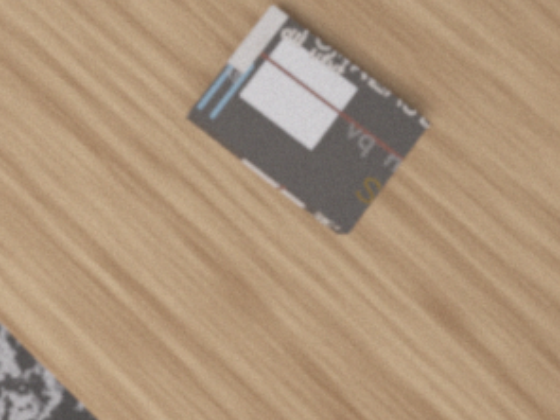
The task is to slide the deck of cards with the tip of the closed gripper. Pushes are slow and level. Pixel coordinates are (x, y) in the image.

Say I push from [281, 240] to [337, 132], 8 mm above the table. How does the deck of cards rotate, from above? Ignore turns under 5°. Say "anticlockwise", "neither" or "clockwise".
anticlockwise

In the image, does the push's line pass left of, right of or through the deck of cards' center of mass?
Right of it

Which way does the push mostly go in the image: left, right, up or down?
up
